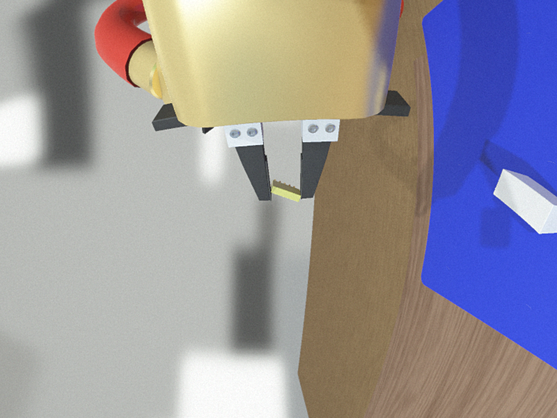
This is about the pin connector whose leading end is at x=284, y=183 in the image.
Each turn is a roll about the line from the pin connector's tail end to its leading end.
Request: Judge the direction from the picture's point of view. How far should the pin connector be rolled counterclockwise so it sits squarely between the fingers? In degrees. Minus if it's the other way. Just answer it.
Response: 24
